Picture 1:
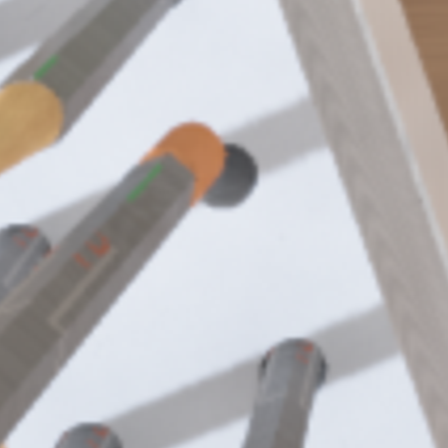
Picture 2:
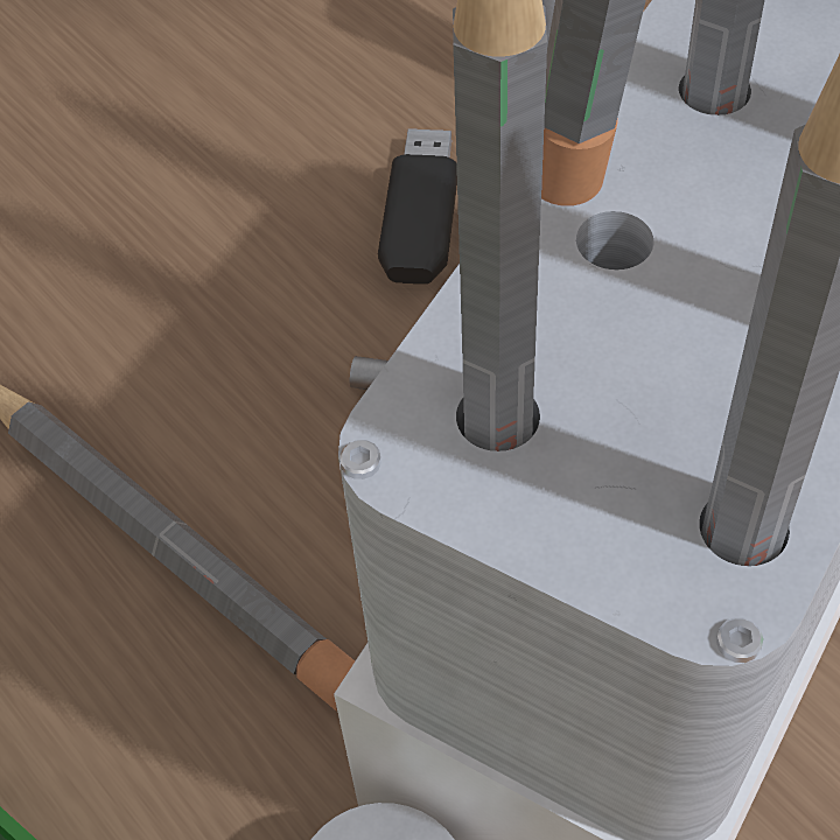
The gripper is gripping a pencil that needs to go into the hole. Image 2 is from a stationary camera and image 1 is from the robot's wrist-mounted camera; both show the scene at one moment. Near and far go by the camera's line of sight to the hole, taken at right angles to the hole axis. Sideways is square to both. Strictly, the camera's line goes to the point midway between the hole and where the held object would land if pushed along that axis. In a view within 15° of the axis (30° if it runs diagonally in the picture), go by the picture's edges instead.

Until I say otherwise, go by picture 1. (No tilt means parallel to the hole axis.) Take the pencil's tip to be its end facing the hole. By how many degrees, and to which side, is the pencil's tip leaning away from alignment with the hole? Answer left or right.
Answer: 6.4 degrees, right
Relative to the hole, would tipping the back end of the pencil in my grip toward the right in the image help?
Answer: Yes
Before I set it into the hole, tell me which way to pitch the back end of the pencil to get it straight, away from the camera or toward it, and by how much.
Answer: Toward the camera by 3.5°
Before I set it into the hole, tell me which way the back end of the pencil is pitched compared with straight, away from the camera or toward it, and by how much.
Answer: Away from the camera by 3.5°
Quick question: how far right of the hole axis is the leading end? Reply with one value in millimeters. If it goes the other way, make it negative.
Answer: -6
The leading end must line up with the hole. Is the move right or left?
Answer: right
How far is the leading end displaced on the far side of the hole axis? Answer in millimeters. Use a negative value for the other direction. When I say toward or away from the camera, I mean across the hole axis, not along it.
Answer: -11
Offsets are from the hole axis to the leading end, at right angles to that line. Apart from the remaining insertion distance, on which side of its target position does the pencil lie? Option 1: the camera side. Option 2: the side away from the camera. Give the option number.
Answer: 1
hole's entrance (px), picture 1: (224, 176)
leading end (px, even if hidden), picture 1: (193, 152)
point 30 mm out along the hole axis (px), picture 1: (187, 254)
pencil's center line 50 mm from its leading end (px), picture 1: (51, 313)
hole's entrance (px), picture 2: (614, 240)
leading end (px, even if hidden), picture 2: (563, 178)
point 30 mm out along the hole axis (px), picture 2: (630, 87)
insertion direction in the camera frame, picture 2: [0.04, 0.57, 0.82]
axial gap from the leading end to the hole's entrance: 22 mm
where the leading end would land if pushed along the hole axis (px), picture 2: (557, 286)
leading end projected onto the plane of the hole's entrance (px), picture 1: (220, 104)
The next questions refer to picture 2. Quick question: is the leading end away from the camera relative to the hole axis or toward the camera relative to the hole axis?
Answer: toward
